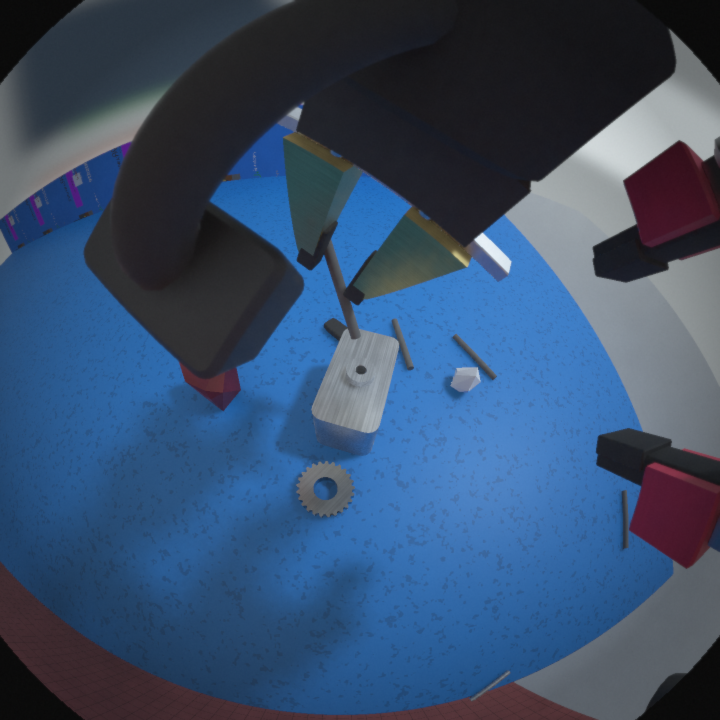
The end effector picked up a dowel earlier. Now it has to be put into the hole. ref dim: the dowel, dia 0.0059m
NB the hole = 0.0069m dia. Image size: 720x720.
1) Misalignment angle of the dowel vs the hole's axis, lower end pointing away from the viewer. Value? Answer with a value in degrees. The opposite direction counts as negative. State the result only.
-23
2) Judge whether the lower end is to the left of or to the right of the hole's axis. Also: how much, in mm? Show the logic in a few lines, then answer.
Lower end at (356, 337), hole at (360, 369)
Gap along the axis ≈ 25.7 mm
Pushed straight in, it lands at (353, 364)
Its miss has a component of 7.7 px to the left
Scale that way ≈ 1.59 px/mm
Offset = 7.7 / 1.59 = 4.8 mm
=> Left, 4.8 mm
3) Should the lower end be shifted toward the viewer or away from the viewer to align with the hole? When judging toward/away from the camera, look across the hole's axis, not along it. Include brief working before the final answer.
Lower end at (356, 337), hole at (360, 369)
Gap along the axis ≈ 25.7 mm
Pushed straight in, it lands at (353, 364)
Its miss has a component of 4.5 px away from the viewer
Scale that way ≈ 1.28 px/mm
Offset = 4.5 / 1.28 = 3.5 mm
=> Toward
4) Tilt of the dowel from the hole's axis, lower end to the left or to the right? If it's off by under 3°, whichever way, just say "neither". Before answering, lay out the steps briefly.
Lower end at (356, 337)
50 mm back along its center line: (328, 251)
If it were straight, that would be at (362, 261)
The difference has a component of 38.0 px to the left
At about 2.1 px/mm, that's 38.0 / 2.1 = 18.1 mm
Its upper end leans asin(18.1 / 50) = 21° that way, so its lower end points to the right
=> Right
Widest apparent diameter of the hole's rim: 11 px
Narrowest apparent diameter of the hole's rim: 9 px
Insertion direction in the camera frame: [-0.07, 0.61, 0.79]
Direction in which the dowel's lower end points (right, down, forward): [0.27, 0.85, 0.46]
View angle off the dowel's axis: 67°
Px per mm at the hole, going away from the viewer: 1.3
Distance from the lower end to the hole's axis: 6.0 mm
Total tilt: 31°
